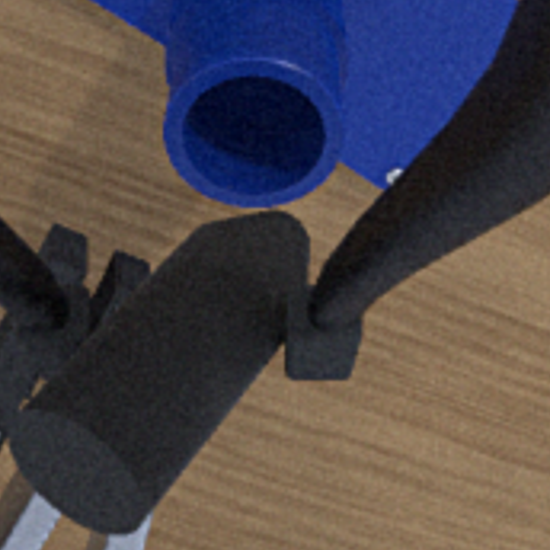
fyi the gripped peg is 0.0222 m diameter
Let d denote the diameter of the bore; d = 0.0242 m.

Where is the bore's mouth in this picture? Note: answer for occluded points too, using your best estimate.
(253, 137)
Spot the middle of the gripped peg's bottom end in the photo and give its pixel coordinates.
(282, 236)
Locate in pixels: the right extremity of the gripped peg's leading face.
(310, 245)
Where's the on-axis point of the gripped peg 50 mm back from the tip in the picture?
(112, 430)
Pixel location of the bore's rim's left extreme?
(182, 136)
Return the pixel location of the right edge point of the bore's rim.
(325, 138)
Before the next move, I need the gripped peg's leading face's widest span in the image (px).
63 px
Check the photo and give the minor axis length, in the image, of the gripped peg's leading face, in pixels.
45 px
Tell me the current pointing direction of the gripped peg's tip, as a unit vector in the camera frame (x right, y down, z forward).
[0.48, -0.62, 0.62]
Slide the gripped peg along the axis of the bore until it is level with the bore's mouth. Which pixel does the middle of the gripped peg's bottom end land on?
(282, 187)
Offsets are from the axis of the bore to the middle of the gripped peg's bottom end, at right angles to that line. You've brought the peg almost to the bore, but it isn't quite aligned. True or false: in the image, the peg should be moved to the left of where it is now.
True
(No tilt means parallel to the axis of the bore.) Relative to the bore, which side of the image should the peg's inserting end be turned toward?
Left
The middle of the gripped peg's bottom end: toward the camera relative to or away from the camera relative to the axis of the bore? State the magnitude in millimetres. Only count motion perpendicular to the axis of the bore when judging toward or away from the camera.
away, 10.3 mm
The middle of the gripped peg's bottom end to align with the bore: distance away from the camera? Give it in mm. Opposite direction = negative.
-10.3
